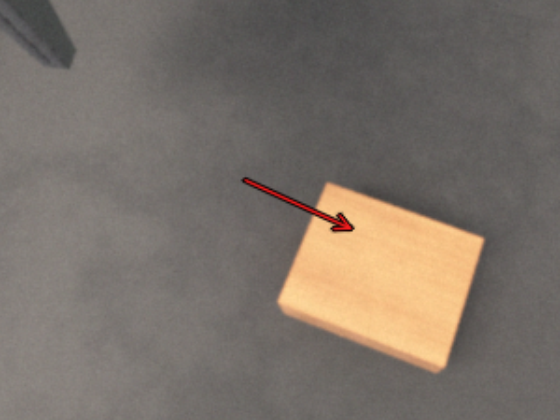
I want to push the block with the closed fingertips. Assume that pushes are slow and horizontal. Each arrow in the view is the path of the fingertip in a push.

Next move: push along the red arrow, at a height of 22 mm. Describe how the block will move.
It slides, and turns clockwise by about 10° (seen from above).
